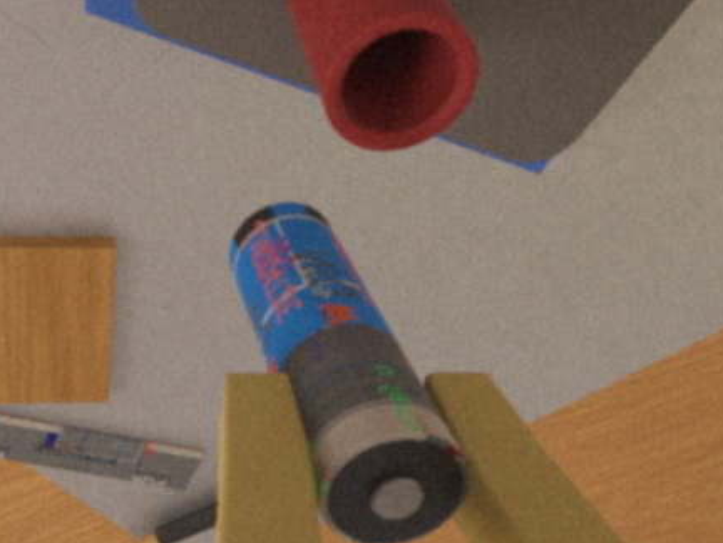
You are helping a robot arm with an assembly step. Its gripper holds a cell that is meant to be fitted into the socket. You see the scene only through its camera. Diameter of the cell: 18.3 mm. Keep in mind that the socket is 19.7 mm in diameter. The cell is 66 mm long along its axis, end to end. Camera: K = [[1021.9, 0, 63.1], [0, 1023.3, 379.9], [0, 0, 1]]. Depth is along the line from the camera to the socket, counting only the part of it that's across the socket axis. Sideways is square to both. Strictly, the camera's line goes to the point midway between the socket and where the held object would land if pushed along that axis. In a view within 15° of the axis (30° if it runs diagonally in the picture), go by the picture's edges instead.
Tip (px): (281, 249)
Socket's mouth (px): (401, 87)
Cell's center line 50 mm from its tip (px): (360, 420)
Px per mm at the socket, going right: 6.3
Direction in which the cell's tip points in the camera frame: [-0.04, -0.56, 0.83]
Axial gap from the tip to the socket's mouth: 17 mm
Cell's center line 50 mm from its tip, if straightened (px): (337, 471)
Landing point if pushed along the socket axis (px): (266, 191)
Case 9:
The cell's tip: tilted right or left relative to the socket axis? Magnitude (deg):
Left, 6 deg
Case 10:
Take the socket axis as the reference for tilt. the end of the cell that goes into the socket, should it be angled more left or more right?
right
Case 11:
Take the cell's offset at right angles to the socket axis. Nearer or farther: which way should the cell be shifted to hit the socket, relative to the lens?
Nearer
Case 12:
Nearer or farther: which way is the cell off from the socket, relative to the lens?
Farther
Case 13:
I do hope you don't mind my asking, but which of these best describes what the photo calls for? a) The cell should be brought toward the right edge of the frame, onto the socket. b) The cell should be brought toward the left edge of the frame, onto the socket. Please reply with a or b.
a
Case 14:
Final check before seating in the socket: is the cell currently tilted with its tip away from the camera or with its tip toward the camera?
It is tilted with its tip 9° away from the camera.
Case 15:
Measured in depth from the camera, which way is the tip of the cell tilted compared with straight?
Away from the camera
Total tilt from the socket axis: 11 deg
